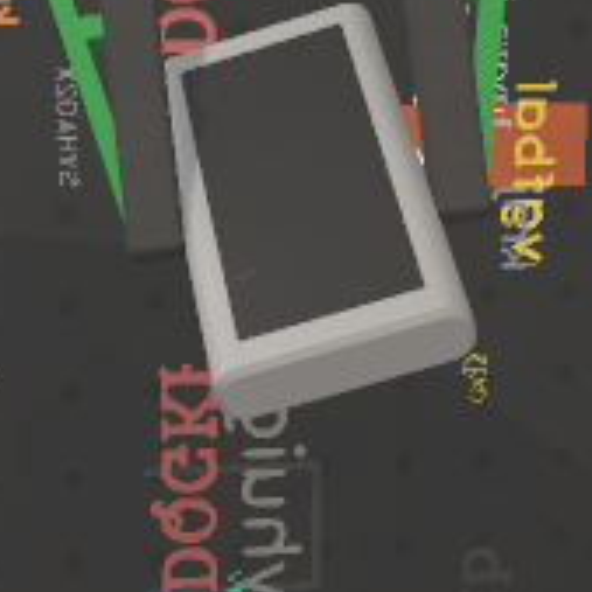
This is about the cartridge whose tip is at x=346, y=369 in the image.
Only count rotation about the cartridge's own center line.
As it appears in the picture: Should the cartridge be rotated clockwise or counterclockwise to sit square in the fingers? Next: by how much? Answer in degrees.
Clockwise, 9°
